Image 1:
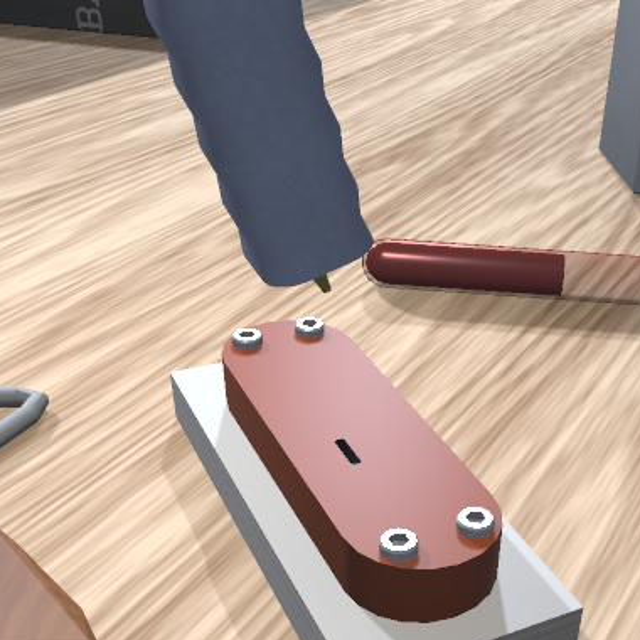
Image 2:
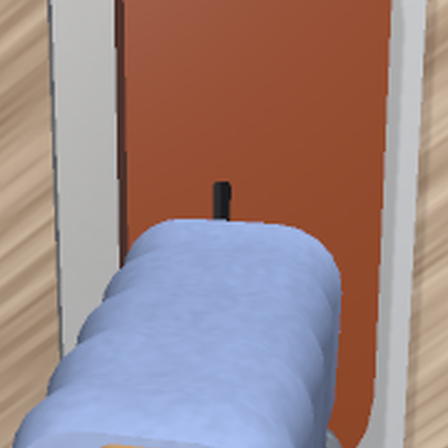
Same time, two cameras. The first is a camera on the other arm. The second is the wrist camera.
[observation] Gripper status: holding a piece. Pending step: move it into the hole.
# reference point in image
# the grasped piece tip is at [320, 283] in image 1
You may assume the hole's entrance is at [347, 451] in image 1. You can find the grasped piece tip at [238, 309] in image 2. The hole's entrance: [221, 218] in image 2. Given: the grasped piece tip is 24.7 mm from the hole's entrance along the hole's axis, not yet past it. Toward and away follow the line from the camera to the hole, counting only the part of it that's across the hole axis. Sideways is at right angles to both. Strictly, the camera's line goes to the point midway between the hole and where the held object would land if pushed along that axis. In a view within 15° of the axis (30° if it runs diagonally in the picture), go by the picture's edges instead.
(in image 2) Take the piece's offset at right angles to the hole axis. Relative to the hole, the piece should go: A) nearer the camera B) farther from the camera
B

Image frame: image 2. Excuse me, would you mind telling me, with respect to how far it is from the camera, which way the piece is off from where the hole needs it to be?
Too near the camera

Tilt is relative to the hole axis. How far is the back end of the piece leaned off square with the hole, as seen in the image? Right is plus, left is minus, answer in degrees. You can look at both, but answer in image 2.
-15°

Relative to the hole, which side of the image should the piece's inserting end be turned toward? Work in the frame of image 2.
Left

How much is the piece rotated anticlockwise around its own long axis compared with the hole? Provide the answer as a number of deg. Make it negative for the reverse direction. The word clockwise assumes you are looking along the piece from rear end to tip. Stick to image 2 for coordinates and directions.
-2
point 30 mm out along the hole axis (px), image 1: [344, 242]
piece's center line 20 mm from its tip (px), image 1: [264, 124]
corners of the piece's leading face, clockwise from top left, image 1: [309, 276], [316, 273], [331, 290], [324, 293]
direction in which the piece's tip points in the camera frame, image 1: [0.19, 0.69, 0.70]
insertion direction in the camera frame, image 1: [-0.06, 0.79, 0.60]
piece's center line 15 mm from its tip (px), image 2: [205, 398]
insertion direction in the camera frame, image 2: [0.00, -0.34, 0.94]
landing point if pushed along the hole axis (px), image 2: [188, 206]
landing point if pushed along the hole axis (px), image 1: [325, 451]

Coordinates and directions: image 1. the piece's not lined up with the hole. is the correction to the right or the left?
to the right

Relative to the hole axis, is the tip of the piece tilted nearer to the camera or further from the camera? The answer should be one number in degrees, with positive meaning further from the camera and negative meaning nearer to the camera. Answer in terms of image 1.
6
